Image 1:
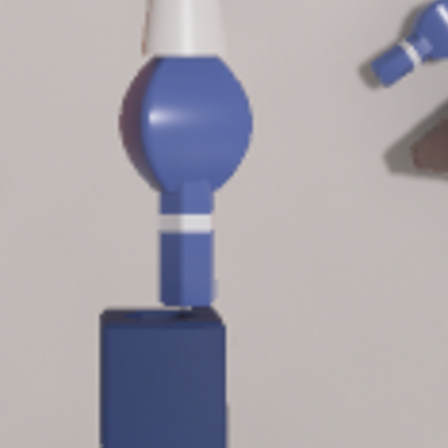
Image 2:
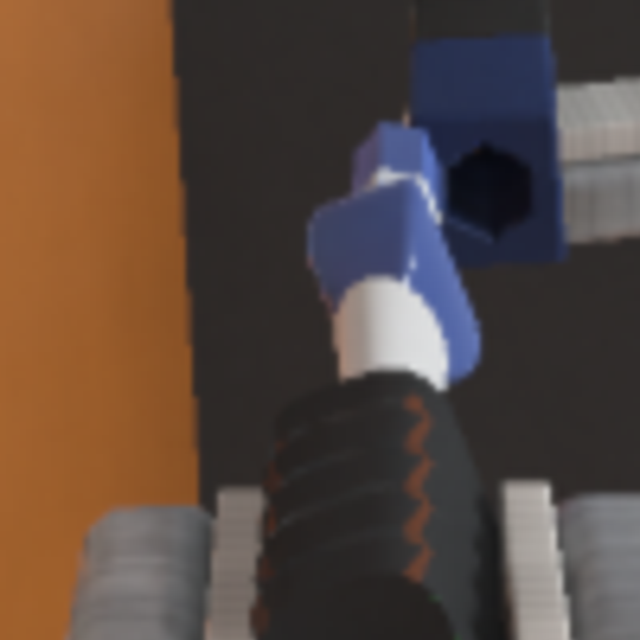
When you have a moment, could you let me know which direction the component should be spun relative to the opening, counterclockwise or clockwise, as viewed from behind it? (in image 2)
Clockwise

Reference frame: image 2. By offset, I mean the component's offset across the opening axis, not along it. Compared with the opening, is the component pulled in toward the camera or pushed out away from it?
Pulled in

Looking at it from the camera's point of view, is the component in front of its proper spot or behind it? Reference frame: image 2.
front

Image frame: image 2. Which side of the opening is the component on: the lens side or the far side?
the lens side

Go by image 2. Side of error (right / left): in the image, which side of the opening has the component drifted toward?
Left
